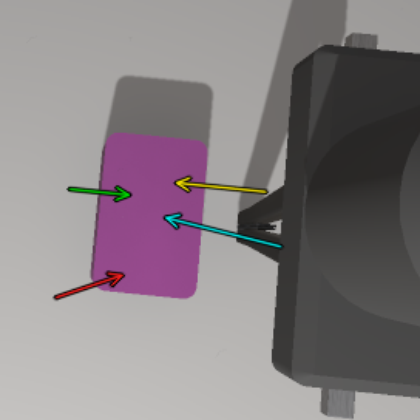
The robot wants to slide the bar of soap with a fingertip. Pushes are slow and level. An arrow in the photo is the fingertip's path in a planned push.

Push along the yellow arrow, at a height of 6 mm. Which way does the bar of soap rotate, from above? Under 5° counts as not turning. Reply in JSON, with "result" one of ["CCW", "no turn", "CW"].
{"result": "CCW"}

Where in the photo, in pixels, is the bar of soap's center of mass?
(147, 215)
